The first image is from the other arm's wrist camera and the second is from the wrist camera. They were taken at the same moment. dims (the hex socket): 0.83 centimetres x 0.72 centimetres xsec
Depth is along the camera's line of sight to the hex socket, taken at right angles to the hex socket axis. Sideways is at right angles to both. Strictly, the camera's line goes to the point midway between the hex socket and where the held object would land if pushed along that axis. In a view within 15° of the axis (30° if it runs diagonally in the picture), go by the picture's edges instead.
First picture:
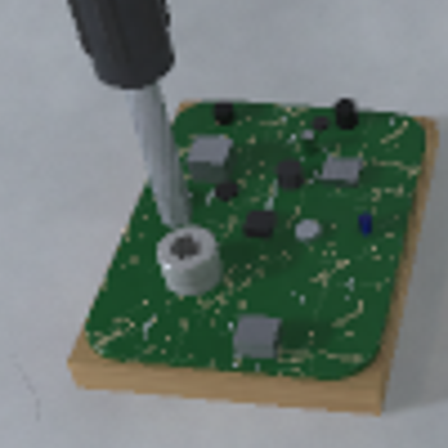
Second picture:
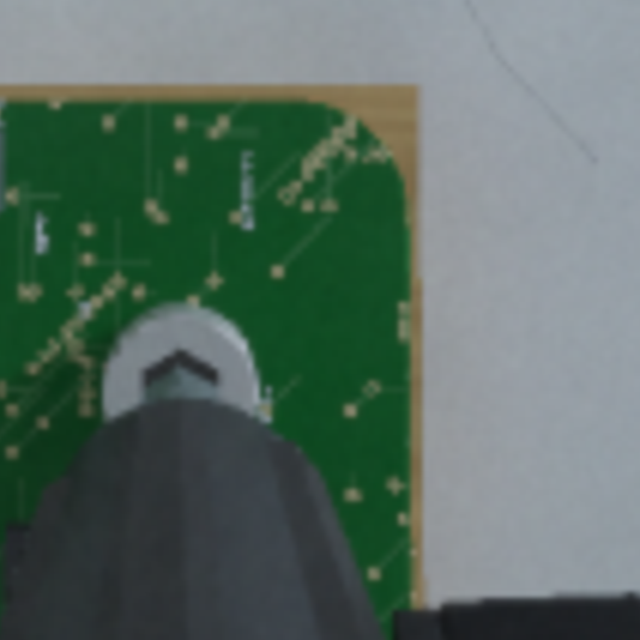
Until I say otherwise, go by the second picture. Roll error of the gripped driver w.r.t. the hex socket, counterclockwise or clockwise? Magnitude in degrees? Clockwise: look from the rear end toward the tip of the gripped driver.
2.1° counterclockwise
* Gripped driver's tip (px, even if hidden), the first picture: [178, 217]
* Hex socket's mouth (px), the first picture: [186, 246]
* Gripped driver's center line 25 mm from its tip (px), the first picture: [156, 140]
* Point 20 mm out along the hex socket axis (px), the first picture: [170, 188]
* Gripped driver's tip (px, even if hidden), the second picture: [180, 411]
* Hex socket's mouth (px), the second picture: [180, 395]
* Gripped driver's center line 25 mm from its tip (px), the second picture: [182, 466]
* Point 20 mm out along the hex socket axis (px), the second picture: [181, 432]
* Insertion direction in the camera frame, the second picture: [-0.01, 0.08, 1.00]
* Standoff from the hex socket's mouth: 10.5 mm
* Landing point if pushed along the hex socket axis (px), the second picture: [180, 392]
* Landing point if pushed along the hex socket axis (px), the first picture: [186, 247]
